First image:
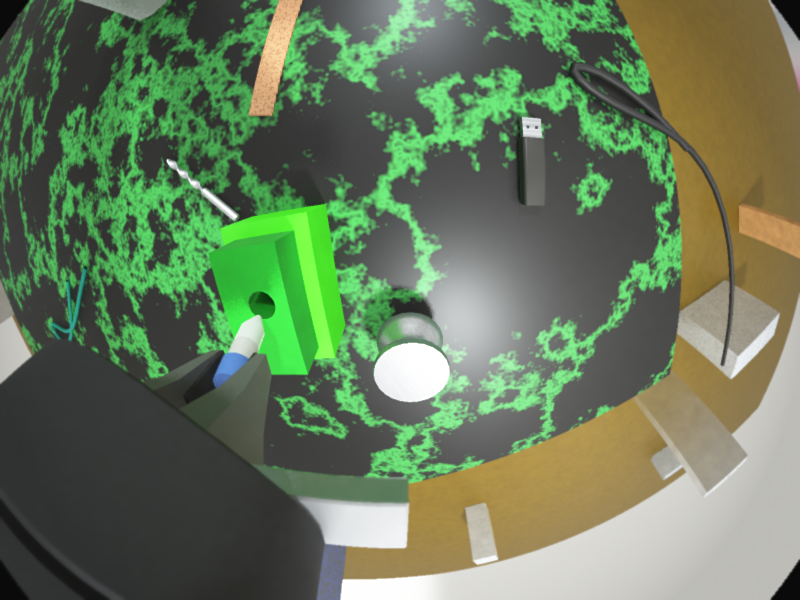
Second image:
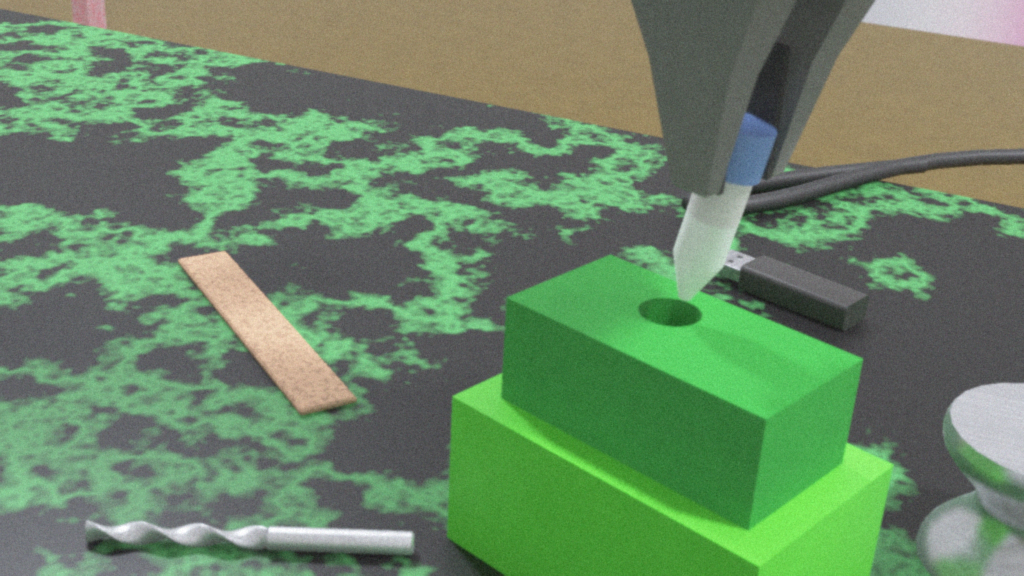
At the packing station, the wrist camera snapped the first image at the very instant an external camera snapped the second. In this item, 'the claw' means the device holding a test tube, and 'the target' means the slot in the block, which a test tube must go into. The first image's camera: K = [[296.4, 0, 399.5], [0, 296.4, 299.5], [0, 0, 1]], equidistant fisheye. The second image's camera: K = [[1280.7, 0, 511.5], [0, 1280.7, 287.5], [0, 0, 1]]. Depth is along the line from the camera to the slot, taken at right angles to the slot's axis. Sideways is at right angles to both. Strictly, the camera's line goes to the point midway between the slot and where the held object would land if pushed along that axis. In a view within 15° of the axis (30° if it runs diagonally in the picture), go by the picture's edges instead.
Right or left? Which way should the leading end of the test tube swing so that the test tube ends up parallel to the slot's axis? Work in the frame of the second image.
Right
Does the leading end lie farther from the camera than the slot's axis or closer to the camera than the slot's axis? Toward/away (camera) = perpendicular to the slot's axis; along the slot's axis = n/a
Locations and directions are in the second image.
Closer
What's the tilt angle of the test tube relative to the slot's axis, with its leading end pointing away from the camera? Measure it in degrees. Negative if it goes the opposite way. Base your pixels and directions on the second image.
1
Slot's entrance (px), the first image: [261, 305]
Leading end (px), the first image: [258, 317]
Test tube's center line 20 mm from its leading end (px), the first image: [244, 349]
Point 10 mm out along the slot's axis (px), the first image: [252, 316]
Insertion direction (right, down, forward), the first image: [0.00, -0.41, 0.91]
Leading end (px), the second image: [684, 297]
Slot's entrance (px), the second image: [670, 312]
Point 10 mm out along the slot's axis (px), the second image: [675, 267]
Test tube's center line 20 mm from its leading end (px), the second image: [715, 209]
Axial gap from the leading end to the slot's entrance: 5 mm
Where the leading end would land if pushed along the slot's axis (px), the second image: [681, 318]
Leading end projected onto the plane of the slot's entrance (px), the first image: [262, 312]
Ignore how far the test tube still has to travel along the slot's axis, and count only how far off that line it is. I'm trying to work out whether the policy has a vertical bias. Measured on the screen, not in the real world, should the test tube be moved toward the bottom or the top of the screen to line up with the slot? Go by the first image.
Top
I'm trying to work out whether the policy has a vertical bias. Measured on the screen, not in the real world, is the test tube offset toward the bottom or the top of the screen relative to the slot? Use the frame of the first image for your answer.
Bottom
